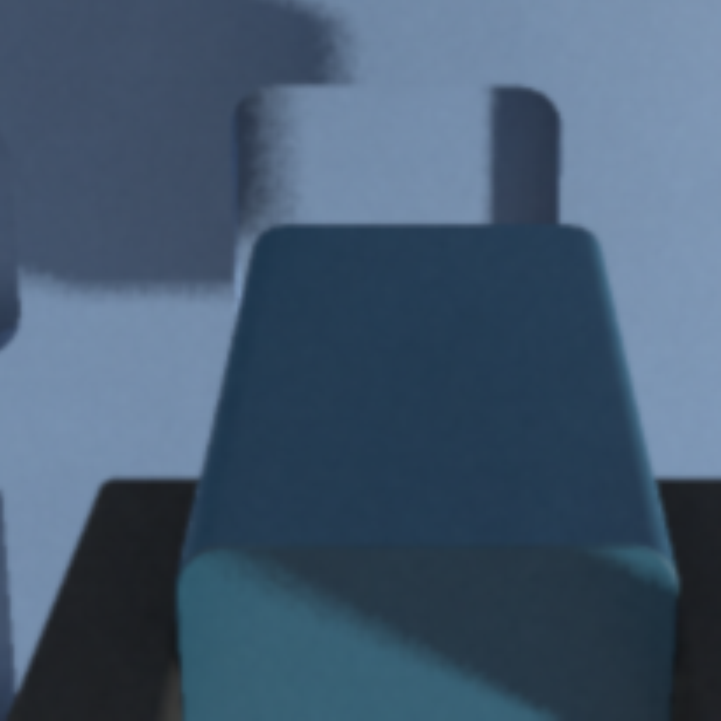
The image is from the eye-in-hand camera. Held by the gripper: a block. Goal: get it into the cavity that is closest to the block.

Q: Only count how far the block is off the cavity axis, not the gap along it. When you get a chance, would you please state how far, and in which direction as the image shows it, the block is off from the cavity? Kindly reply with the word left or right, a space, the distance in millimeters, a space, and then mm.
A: right 2.9 mm
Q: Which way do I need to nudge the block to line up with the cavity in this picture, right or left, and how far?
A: Left, 2.9 mm
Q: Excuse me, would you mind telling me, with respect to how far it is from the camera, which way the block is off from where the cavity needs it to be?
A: Too far from the camera
